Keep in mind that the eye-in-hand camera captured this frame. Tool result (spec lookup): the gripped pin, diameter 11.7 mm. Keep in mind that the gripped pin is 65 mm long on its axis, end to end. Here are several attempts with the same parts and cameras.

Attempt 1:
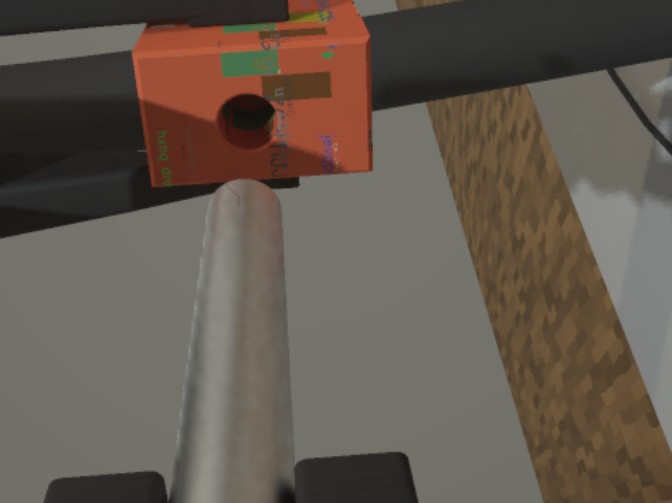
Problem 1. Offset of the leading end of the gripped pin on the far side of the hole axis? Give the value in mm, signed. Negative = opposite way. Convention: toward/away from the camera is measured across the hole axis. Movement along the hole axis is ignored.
0.0

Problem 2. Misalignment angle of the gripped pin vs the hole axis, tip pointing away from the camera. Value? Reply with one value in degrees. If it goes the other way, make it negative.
0

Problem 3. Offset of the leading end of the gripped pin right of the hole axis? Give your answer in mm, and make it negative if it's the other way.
0.0

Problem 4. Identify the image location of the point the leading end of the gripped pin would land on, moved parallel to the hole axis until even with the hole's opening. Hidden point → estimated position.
(248, 122)

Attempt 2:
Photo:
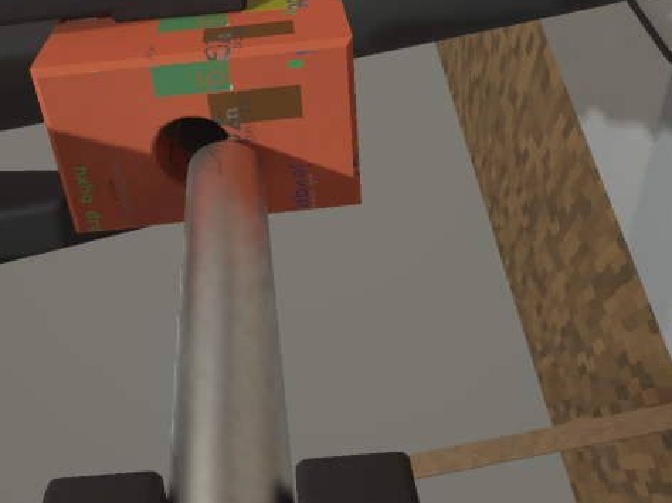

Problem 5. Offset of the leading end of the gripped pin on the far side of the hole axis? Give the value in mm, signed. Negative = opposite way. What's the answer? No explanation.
2.2

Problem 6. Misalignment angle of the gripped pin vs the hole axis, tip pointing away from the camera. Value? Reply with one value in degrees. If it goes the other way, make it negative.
-1

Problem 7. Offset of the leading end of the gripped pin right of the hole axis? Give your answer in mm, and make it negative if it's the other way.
5.1

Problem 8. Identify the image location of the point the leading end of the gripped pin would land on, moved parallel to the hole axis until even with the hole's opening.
(225, 167)

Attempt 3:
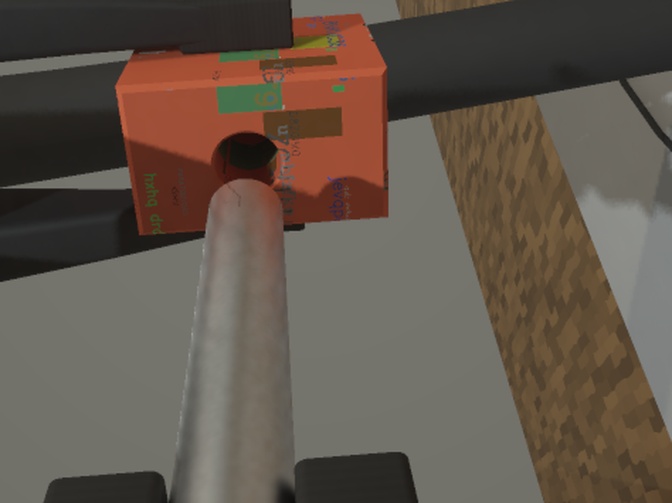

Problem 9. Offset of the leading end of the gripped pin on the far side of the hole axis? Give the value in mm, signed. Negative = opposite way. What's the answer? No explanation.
0.0

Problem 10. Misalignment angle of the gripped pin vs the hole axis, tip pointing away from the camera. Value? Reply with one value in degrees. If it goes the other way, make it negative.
0

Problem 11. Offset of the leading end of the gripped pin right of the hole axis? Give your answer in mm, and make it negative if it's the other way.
-0.1

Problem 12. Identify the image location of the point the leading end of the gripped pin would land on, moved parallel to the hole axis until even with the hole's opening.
(247, 164)

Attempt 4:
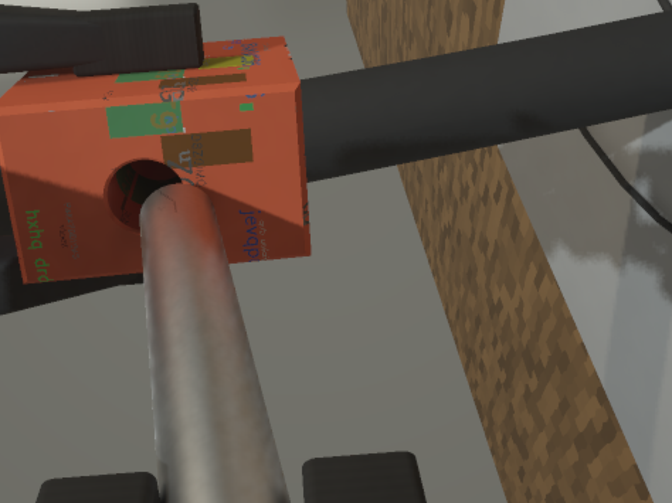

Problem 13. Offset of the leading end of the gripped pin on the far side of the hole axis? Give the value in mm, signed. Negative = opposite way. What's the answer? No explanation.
1.8

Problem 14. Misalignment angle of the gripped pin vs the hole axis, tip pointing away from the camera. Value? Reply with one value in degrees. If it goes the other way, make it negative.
-3

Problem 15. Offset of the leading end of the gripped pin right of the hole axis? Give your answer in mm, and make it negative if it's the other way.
5.4

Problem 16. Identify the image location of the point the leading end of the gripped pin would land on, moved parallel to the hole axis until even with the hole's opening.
(178, 213)

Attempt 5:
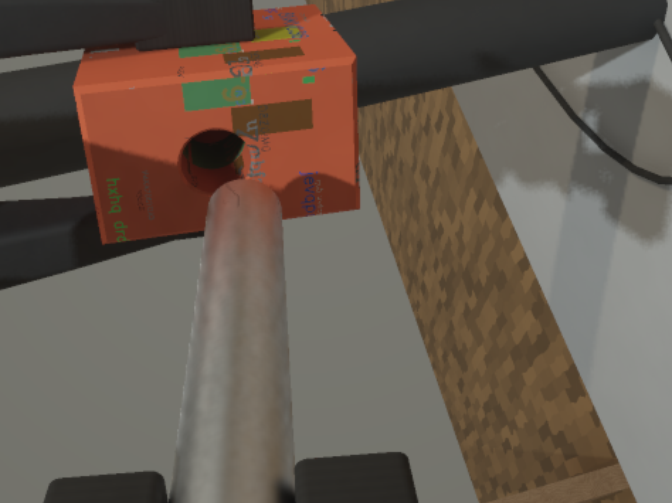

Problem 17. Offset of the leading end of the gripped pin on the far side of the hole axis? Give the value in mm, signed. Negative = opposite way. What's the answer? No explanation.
3.0

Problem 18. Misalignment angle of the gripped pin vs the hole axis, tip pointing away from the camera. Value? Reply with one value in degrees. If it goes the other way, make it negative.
1

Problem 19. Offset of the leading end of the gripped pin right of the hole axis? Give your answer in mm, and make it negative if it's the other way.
3.1

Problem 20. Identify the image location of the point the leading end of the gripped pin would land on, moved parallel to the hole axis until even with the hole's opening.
(236, 175)

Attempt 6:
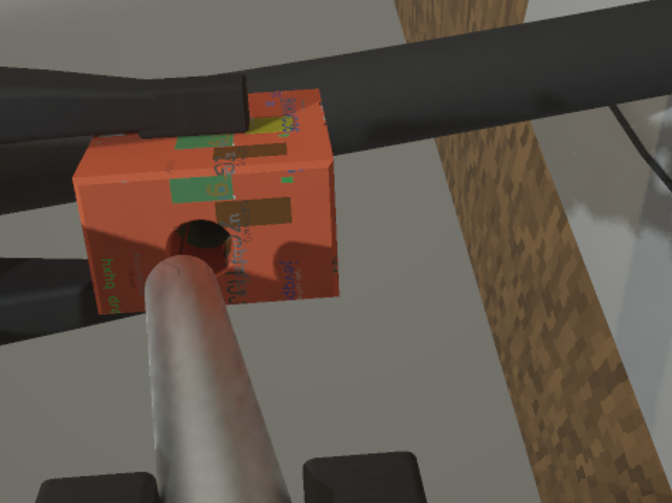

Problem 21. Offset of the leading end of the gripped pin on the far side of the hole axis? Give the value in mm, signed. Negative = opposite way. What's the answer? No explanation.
-4.0

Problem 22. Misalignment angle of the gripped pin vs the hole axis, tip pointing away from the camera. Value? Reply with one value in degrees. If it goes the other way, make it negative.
15

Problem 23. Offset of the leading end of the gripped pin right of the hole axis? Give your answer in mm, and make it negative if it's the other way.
-2.4

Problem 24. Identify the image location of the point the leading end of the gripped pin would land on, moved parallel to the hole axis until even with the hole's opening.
(191, 229)

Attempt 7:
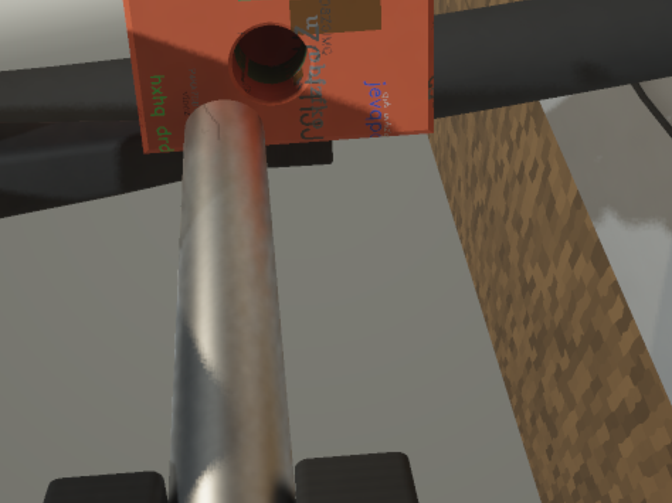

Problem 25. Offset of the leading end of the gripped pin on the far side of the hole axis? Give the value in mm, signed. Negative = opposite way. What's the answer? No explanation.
8.8

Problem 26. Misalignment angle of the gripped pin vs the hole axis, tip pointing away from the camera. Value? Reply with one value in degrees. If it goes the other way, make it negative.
-19

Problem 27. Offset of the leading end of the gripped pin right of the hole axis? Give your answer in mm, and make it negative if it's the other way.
-6.4

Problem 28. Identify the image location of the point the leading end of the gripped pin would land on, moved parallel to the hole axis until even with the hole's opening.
(226, 115)

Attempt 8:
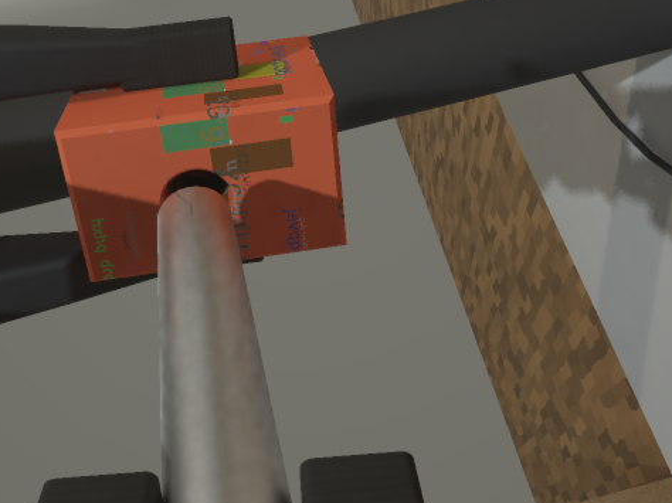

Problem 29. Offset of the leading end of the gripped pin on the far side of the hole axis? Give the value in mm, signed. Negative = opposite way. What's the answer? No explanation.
-3.2

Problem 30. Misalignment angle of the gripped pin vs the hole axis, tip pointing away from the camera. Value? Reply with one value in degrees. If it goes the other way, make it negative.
1

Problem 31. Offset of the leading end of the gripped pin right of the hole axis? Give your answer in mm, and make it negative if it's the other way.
-0.5

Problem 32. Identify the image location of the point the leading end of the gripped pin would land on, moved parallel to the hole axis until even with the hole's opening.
(195, 185)
